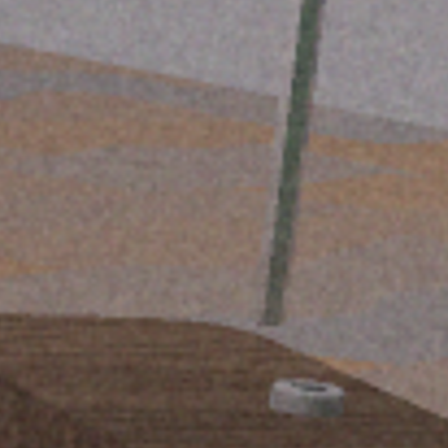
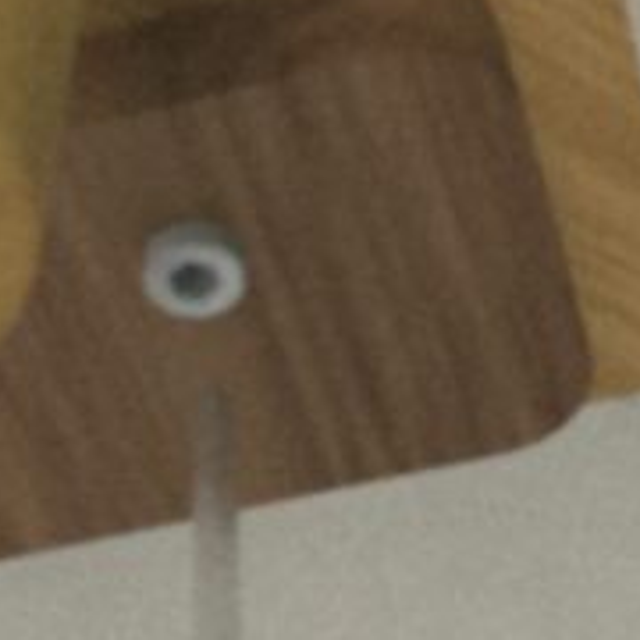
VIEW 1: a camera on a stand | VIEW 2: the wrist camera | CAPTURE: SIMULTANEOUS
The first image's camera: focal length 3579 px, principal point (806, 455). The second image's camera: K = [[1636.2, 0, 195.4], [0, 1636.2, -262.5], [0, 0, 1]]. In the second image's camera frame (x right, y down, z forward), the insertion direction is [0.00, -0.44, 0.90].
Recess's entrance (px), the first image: (308, 386)
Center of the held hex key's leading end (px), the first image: (268, 323)
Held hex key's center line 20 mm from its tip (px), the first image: (287, 164)
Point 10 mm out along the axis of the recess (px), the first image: (317, 308)
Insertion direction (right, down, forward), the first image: [-0.14, 0.97, 0.18]
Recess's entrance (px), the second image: (194, 282)
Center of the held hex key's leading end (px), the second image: (214, 400)
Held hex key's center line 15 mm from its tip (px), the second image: (216, 549)
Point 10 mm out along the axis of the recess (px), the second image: (193, 368)
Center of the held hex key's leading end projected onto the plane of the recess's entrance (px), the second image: (213, 333)
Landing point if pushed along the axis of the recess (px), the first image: (261, 385)
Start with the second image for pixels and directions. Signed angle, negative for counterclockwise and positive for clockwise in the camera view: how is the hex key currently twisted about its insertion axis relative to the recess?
17.4°
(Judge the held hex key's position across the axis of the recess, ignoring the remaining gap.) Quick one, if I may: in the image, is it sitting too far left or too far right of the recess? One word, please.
right
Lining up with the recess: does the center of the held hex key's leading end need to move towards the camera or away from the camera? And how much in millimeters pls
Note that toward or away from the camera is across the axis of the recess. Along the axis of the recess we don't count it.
6 mm towards
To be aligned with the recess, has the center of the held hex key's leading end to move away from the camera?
No
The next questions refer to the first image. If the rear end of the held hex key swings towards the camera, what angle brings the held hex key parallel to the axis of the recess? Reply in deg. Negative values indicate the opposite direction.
-0.2
